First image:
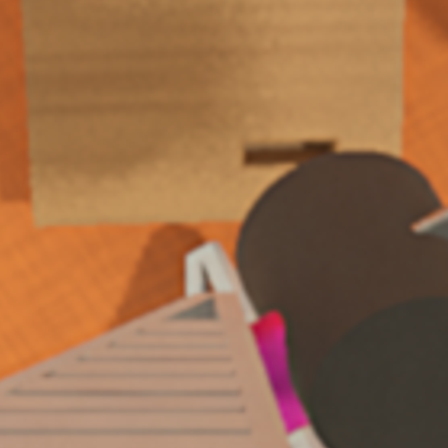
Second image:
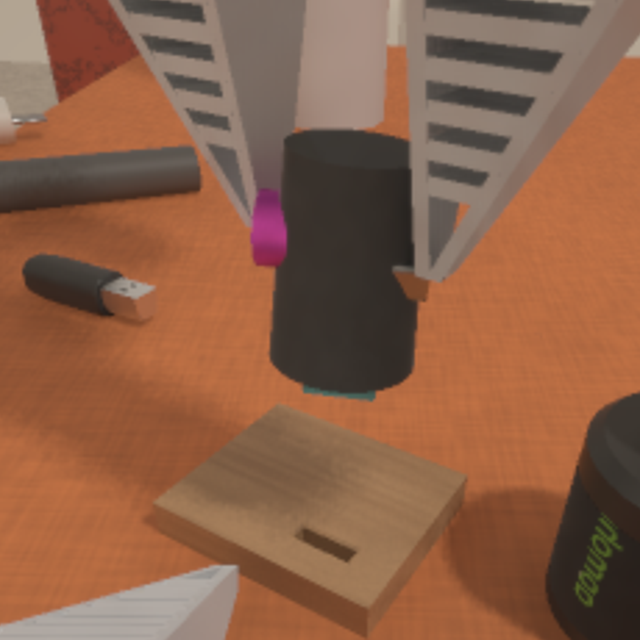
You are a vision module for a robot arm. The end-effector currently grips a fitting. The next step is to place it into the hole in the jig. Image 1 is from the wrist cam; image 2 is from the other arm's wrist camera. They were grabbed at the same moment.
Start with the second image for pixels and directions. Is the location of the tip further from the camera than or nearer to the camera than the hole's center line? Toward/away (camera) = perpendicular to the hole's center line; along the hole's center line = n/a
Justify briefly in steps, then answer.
The second image: tip at [339, 392], hole at [324, 542]
The first image: tip at [325, 216], hole at [289, 154]
Let g be the gap along the axis, d the offset away from the second image's camera, and s the offset to the right in the second image
s ≈ 2.2 mm
In the second image it looks 21.6 mm out along the axis: 0.69 g + 0.72 d - 0.01 s = 21.6
In the first image it looks 6.8 mm out along the axis: 0.34 g - 0.91 d - 0.25 s = 6.8
Solving: g = 28.6 mm, d = 2.6 mm
=> further
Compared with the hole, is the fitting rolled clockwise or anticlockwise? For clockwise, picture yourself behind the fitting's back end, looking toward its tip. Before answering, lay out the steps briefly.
Across its tip, its midline runs from [305, 388] to [373, 396]
Matched to the hole, that would run from [310, 380] to [369, 404]
So it's rolled about 26° anticlockwise
=> anticlockwise
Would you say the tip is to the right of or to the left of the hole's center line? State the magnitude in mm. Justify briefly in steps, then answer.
Tip at [339, 392], hole at [324, 542]
Gap along the axis ≈ 28.5 mm
Pushed straight in, it lands at [337, 531]
Its miss has a component of 13.0 px to the right
Scale that way ≈ 5.93 px/mm
Offset = 13.0 / 5.93 = 2.2 mm
=> 2.2 mm right
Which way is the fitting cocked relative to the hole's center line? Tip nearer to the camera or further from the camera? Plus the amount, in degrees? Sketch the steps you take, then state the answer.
Tip at [339, 392]
30 mm back along its center line: [354, 185]
If it were straight, that would be at [341, 182]
The difference has a component of 2.7 px nearer to the camera
At about 2.69 px/mm, that's 2.7 / 2.69 = 1.0 mm
Its back end leans asin(1.0 / 30) = 2° that way, so its tip points further from the camera
=> 2° further
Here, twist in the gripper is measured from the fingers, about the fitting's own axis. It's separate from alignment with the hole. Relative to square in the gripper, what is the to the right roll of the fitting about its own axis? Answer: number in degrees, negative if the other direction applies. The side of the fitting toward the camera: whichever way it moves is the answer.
27
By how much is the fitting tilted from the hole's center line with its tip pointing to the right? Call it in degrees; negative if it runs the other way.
-3
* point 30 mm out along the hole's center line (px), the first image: [323, 254]
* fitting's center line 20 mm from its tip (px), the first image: [372, 303]
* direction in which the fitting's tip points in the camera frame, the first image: [-0.06, -0.25, 0.97]
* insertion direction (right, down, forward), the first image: [0.00, -0.25, 0.97]
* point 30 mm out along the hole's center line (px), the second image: [324, 393]
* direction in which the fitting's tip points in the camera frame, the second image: [-0.09, 0.77, 0.63]
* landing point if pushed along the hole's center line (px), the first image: [293, 127]
